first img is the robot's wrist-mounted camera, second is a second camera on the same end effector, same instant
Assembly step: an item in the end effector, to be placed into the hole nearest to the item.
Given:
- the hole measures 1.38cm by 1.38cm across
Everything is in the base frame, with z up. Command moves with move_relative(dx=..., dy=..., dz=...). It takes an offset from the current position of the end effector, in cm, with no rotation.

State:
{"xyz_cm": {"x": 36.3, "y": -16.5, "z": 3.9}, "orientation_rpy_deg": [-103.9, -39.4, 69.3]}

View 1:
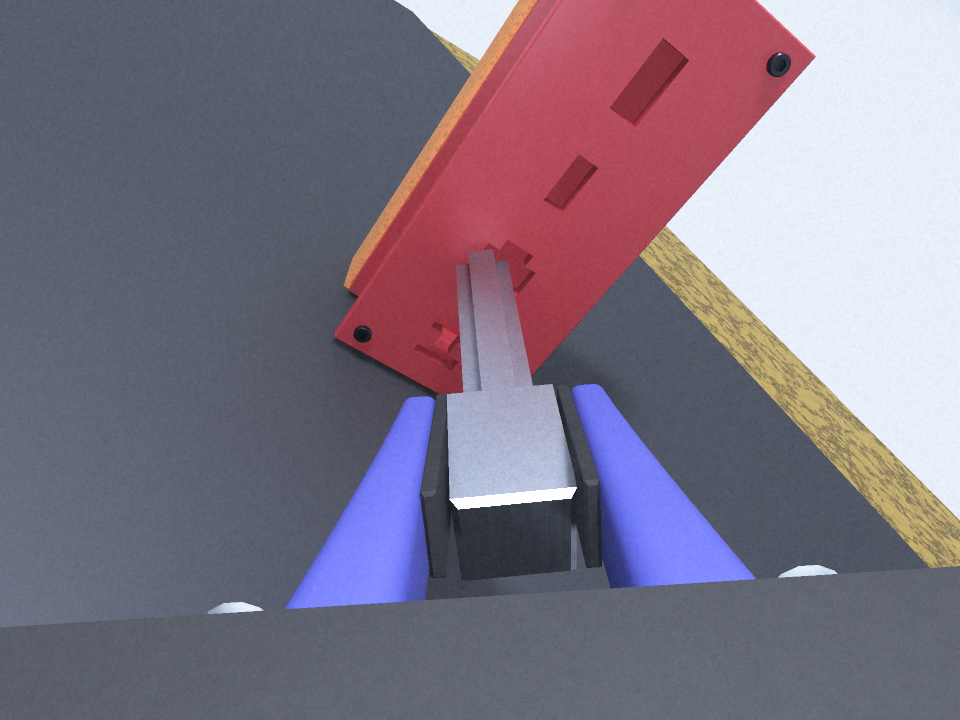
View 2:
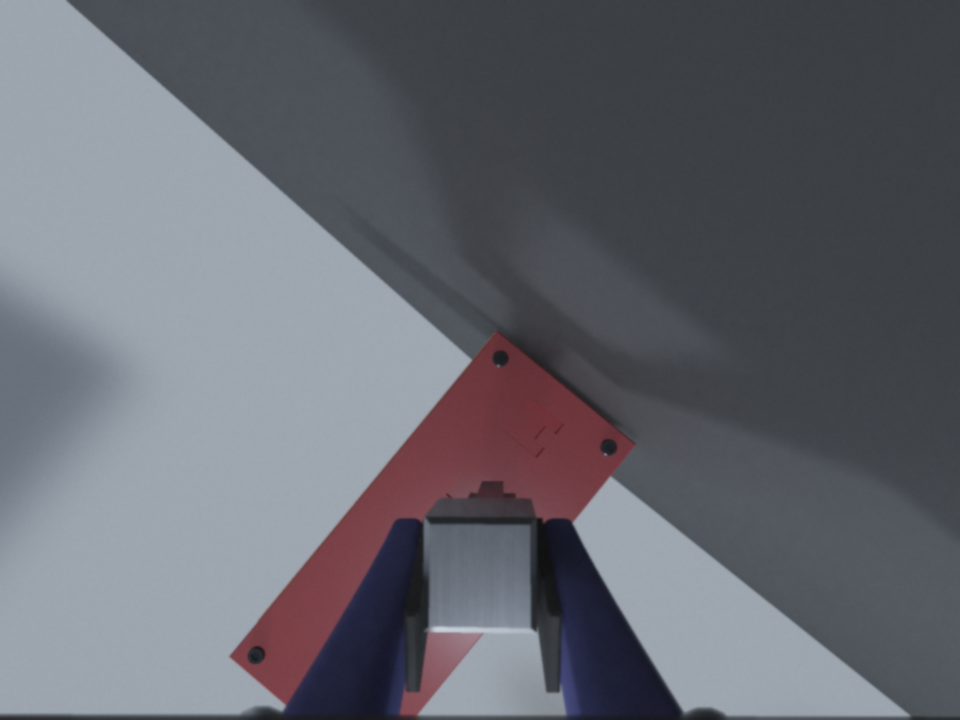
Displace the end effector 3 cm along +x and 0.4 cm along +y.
move_relative(dx=3.0, dy=0.4, dz=0.0)
